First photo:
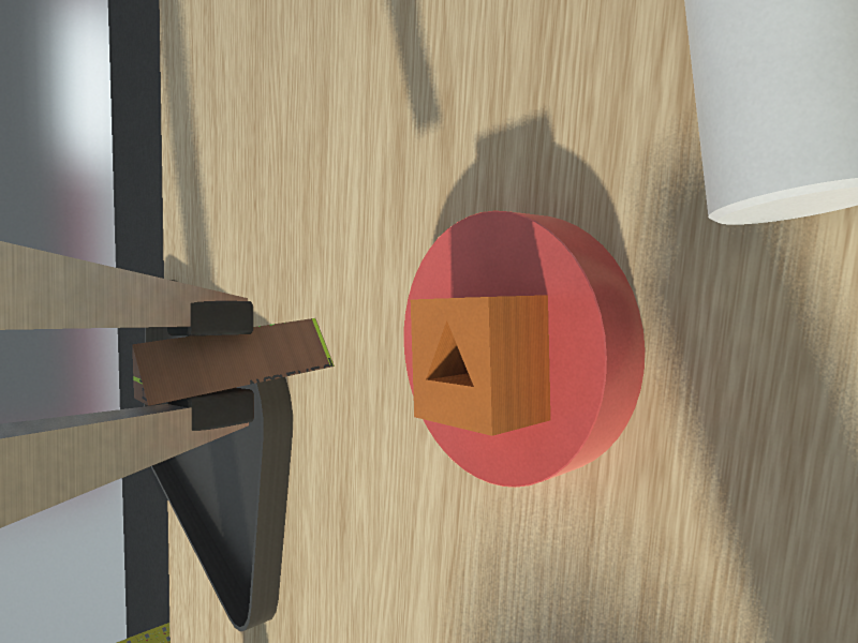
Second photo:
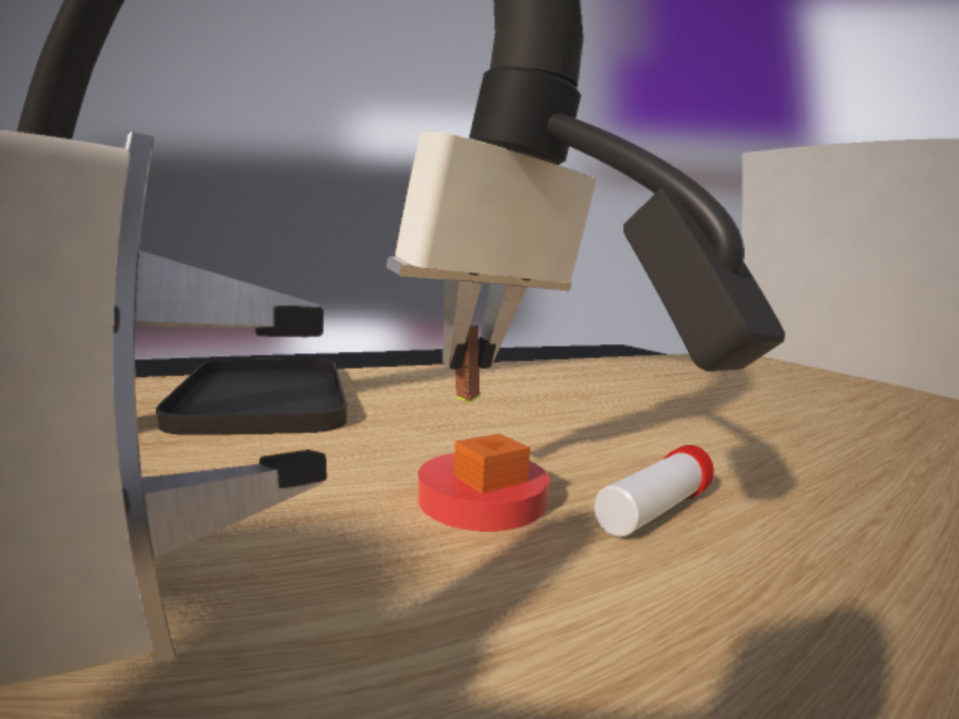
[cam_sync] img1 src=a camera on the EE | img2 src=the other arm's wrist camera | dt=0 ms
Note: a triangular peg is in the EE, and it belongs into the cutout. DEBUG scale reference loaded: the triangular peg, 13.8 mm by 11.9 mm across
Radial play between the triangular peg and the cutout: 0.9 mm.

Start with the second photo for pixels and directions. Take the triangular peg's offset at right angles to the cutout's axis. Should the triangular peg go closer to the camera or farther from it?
Closer
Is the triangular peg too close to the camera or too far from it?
Too far
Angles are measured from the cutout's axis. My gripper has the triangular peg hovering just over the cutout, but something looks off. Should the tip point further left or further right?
Further left.
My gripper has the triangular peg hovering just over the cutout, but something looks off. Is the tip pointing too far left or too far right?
Too far right.
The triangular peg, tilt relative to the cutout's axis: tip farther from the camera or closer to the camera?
Farther
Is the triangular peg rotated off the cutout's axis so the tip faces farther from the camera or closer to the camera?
Farther
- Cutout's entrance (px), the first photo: (448, 362)
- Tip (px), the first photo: (319, 349)
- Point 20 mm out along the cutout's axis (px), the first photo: (376, 371)
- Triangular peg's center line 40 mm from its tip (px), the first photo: (145, 381)
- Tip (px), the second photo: (468, 399)
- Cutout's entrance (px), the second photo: (492, 444)
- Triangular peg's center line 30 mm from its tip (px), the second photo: (466, 347)
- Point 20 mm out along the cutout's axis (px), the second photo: (494, 408)
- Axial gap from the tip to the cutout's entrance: 17.9 mm
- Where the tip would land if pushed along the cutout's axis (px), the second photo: (467, 428)
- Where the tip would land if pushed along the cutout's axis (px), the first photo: (378, 343)
